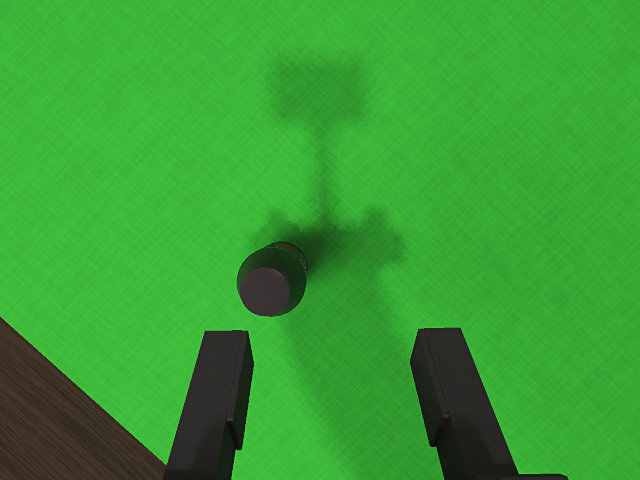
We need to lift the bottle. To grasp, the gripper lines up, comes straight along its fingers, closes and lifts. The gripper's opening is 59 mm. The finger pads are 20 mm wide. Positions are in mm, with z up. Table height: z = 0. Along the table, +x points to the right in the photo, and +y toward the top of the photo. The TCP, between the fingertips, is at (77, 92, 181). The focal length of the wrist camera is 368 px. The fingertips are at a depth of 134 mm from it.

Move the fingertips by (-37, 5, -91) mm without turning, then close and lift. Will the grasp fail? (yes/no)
no

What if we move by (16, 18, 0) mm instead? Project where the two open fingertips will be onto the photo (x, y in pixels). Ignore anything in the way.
(296, 298) and (458, 297)

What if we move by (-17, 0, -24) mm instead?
(222, 328) and (359, 326)
